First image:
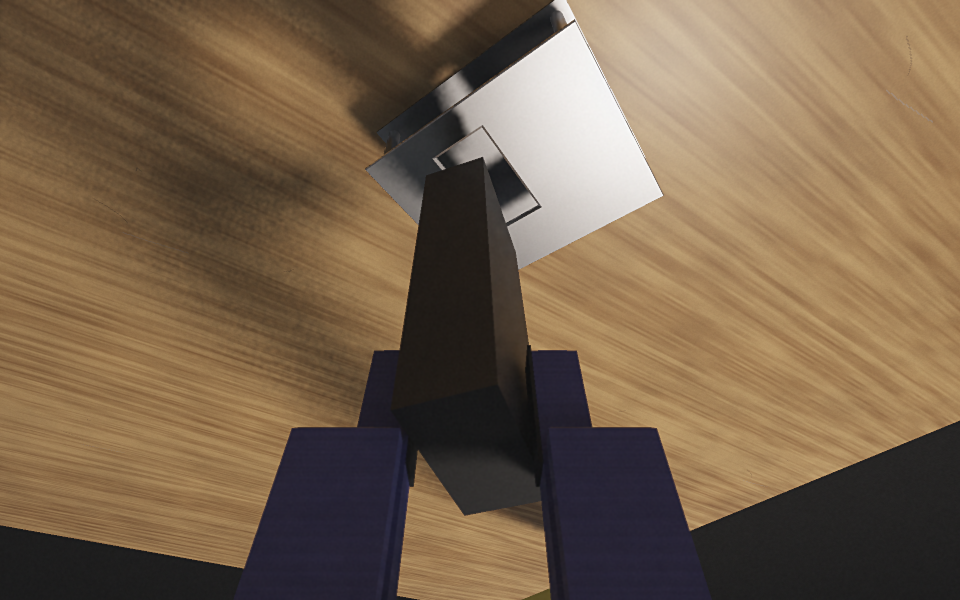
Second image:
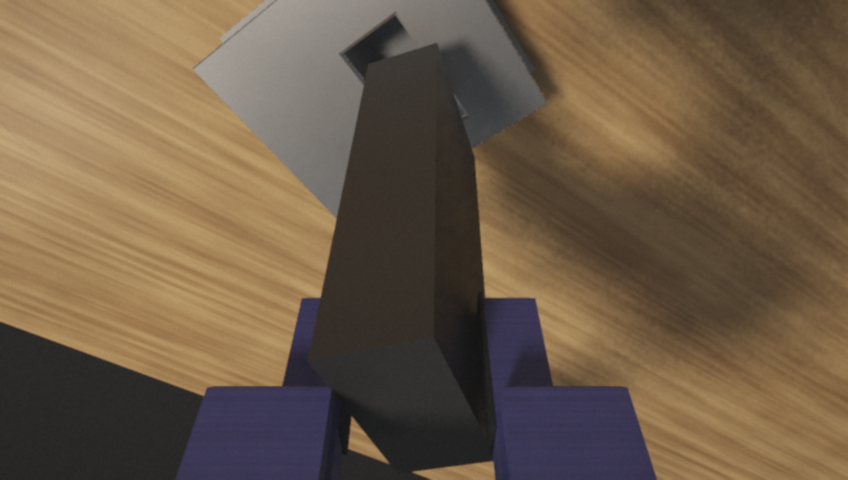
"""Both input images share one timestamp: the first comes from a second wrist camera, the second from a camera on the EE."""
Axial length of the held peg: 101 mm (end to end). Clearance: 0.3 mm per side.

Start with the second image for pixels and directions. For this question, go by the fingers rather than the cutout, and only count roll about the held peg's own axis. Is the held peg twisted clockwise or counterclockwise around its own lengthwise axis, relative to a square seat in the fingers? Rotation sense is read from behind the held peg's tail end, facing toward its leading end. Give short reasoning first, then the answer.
Across its leading end, its midline runs from (392,122) to (457,104)
Square in the fingers, that would run from (390,113) to (458,114)
So it's rolled about 18° counterclockwise
=> Counterclockwise

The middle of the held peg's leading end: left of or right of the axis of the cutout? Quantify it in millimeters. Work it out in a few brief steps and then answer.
Leading end at (424,113), cutout at (406,86)
Gap along the axis ≈ 21.8 mm
Pushed straight in, it lands at (424,85)
Its miss has a component of 18.4 px right
Scale that way ≈ 2.99 px/mm
Offset = 18.4 / 2.99 = 6.2 mm
=> Right, 6.2 mm

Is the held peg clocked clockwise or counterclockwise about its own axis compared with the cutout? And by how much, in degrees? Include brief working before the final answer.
Across its leading end, its midline runs from (392,122) to (457,104)
Matched to the cutout, that would run from (397,130) to (453,96)
So it's rolled about 16° clockwise
=> Clockwise, 16 degrees

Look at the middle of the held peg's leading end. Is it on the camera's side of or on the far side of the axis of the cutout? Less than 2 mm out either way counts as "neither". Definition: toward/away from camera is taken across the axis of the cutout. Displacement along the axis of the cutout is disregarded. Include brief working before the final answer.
The second image: leading end at (424,113), cutout at (406,86)
The first image: leading end at (473,216), cutout at (489,183)
Let g be the gap along the axis, d the offset away from the second image's camera, and s the offset to the right in the second image
s ≈ 6.2 mm
In the second image it looks 7.6 mm out along the axis: 0.38 g + 0.93 d - 0.04 s = 7.6
In the first image it looks 11.2 mm out along the axis: 0.52 g - 0.85 d - 0.08 s = 11.2
Solving: g = 21.8 mm, d = -0.5 mm
=> neither

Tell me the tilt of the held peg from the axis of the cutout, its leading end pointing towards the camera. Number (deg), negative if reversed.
6

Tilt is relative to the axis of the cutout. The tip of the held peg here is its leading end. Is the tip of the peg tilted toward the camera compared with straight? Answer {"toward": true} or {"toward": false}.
{"toward": true}
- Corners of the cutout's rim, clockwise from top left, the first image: (436,159), (481,128), (538,206), (495,230)
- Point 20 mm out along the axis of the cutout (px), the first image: (490,212)
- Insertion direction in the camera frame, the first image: [0.00, -0.70, 0.72]
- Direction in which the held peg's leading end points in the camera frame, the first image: [-0.02, -0.62, 0.78]
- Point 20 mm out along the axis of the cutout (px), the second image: (404,111)
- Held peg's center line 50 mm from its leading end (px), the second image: (420,222)
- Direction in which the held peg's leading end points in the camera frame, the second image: [0.02, -0.68, 0.73]
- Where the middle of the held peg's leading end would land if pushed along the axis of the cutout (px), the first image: (473,184)
